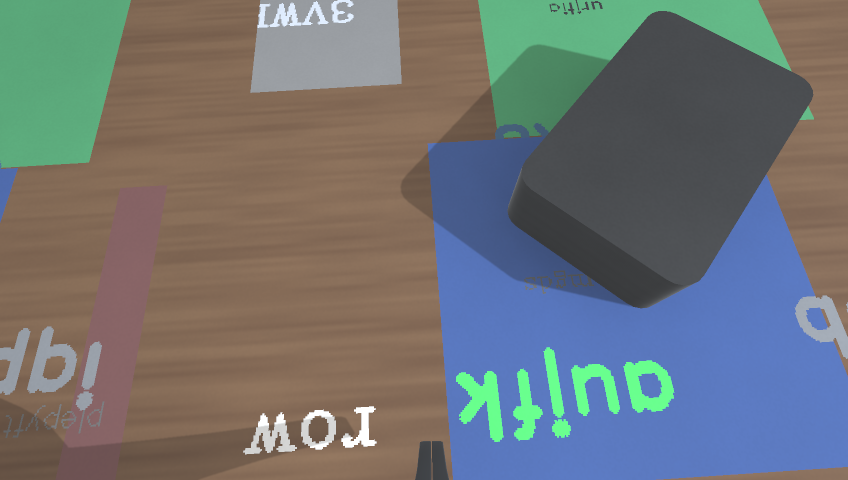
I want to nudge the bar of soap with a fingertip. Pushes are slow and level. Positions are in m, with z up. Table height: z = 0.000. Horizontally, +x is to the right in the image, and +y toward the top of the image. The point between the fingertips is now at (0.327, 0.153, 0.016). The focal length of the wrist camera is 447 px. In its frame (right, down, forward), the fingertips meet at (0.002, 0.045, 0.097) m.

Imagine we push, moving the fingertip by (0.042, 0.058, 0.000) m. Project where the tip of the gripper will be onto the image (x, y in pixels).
(587, 208)

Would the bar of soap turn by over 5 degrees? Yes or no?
No
